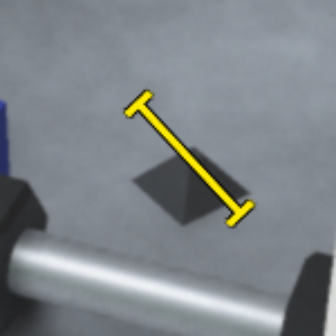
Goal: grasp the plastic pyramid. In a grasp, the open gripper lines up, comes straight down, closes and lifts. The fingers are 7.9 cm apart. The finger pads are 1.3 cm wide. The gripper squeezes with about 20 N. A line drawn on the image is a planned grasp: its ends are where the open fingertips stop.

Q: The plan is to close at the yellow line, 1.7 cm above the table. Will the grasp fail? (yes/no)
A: yes
